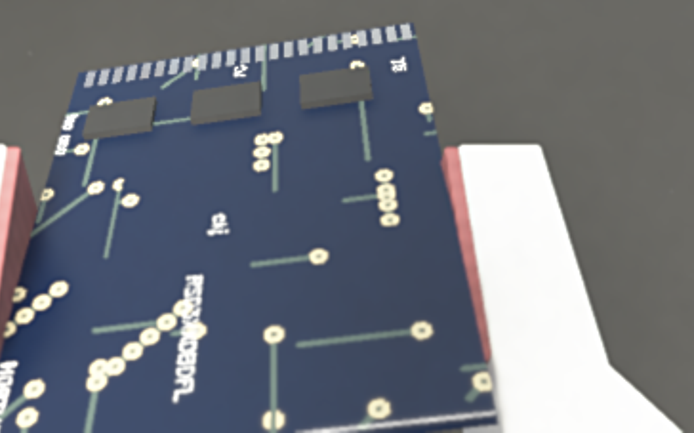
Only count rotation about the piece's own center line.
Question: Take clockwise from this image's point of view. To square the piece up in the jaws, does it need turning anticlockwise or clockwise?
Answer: Clockwise

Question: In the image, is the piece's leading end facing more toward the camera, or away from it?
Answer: Away
